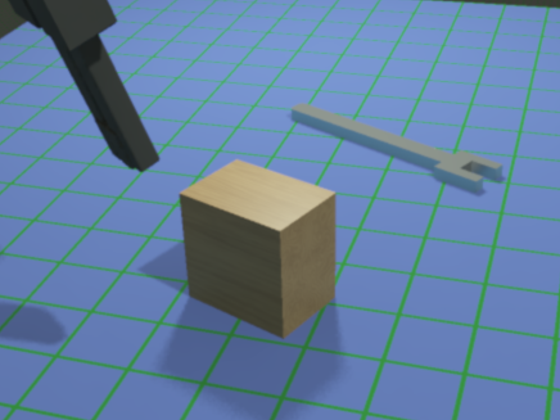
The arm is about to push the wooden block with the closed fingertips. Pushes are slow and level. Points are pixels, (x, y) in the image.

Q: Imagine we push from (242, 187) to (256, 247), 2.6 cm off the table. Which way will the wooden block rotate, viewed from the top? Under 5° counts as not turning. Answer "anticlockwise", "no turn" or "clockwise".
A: anticlockwise
